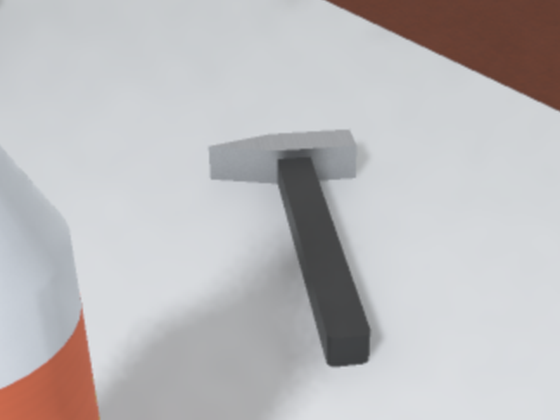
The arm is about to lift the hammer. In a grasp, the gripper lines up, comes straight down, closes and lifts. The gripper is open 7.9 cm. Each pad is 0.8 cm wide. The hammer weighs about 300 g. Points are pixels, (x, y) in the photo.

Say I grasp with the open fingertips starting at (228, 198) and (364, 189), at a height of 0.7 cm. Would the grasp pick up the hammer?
Yes
